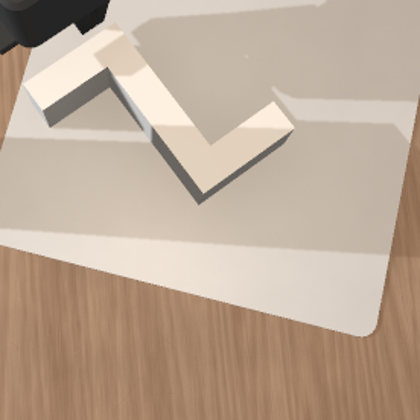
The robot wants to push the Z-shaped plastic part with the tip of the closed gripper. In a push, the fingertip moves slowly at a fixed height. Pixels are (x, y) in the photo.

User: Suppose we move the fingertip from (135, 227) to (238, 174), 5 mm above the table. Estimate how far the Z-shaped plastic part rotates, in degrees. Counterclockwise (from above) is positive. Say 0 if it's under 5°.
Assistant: 27
